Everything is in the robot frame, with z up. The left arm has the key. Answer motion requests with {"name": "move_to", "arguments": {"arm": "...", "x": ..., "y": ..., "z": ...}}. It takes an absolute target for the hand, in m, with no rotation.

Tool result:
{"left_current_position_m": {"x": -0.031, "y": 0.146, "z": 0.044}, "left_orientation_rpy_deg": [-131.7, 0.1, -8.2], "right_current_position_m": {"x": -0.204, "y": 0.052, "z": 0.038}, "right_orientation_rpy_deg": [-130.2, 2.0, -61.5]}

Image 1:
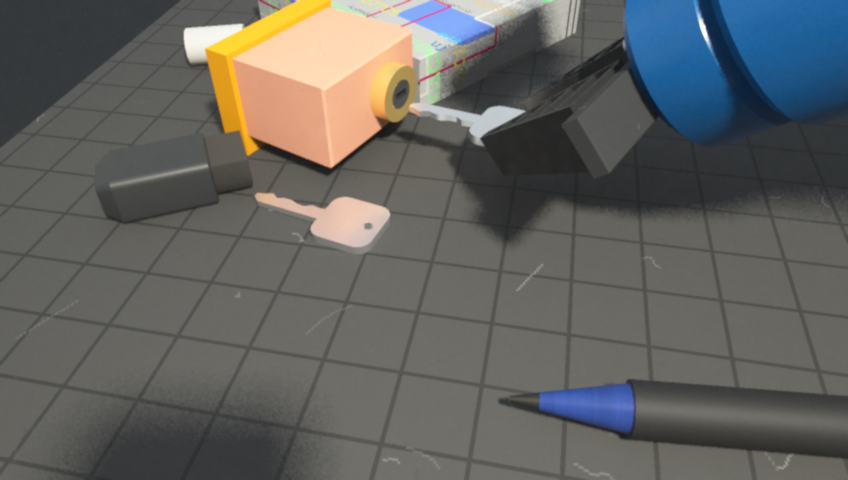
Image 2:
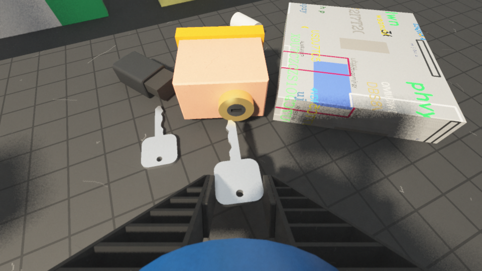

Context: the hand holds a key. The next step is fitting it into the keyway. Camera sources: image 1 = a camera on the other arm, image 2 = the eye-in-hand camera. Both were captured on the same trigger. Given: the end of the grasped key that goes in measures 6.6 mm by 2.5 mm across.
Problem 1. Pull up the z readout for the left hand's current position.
0.044 m

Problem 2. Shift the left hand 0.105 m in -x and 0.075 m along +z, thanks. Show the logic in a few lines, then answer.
Now at {"x": -0.031, "y": 0.146, "z": 0.044}
Move by {"x": -0.105, "y": 0.000, "z": 0.075}
x: -0.031 - 0.105 = -0.136
y: 0.146 + 0.000 = 0.146
z: 0.044 + 0.075 = 0.119
Final answer: {"name": "move_to", "arguments": {"arm": "left", "x": -0.136, "y": 0.146, "z": 0.119}}
